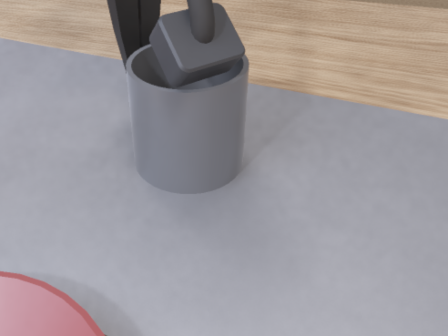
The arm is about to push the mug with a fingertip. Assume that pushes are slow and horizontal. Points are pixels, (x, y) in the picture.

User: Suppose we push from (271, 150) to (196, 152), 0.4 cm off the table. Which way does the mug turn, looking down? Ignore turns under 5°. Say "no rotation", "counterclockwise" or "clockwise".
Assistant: clockwise
